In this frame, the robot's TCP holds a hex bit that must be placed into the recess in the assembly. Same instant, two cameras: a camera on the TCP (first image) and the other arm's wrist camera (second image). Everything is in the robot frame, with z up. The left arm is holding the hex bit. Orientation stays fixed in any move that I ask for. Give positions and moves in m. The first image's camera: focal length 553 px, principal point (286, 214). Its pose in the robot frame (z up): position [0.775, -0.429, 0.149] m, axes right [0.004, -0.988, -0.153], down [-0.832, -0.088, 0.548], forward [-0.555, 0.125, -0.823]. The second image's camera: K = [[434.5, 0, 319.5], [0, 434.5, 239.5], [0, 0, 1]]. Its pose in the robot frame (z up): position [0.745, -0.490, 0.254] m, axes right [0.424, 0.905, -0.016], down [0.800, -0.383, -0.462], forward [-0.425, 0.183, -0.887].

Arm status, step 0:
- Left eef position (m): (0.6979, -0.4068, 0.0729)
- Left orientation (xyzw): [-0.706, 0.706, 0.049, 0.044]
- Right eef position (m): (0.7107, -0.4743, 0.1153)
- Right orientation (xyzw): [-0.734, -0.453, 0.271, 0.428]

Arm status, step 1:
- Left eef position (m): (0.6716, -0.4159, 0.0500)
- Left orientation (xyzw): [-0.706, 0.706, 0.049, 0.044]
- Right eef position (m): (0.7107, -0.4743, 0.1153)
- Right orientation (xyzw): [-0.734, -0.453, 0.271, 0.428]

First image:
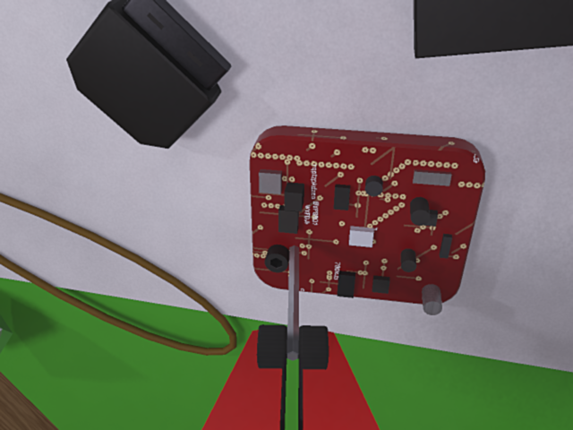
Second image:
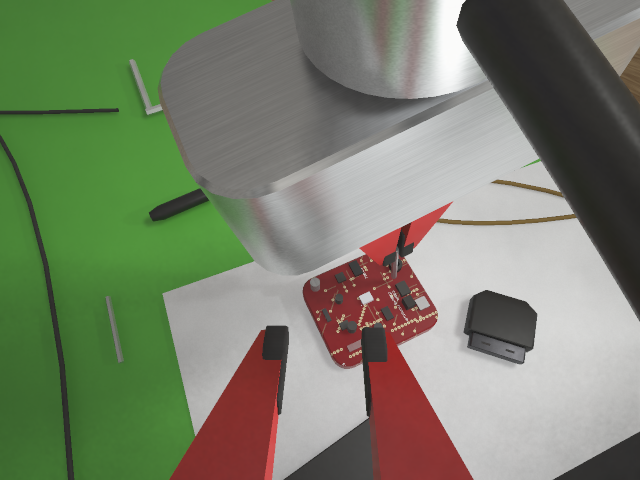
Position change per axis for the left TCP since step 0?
(-0.0263, -0.0091, -0.0229)
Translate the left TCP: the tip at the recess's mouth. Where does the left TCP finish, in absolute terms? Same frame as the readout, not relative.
(0.6644, -0.4100, 0.0488)
